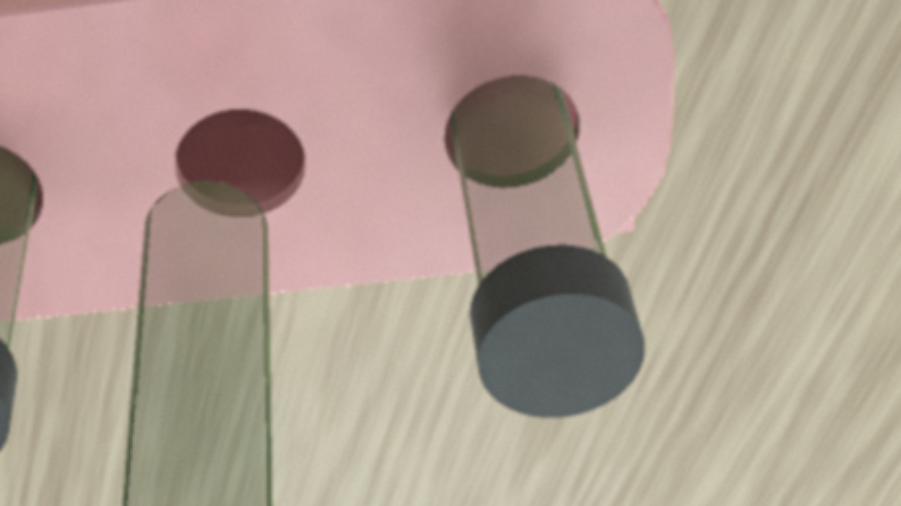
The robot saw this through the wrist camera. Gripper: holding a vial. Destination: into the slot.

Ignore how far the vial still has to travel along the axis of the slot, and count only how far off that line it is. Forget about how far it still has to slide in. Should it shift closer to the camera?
No
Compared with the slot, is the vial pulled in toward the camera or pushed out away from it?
Pulled in
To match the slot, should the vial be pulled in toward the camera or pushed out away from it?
Pushed out
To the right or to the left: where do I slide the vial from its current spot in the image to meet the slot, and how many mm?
To the right, 3.5 mm
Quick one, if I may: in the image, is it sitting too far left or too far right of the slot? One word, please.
left
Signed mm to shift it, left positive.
-3.5 mm
